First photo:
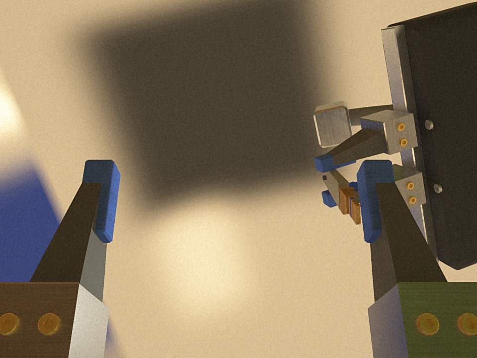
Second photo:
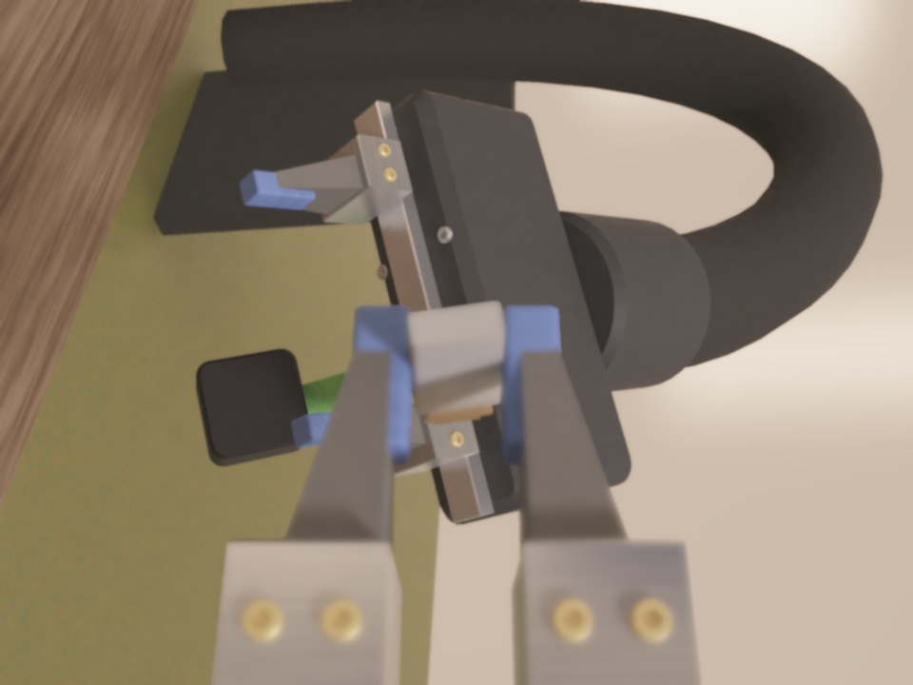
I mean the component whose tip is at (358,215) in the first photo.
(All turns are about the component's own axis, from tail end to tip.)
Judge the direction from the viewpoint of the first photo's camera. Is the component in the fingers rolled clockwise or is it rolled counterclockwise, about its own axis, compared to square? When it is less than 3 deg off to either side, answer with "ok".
Clockwise
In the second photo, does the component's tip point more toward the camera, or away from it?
Away
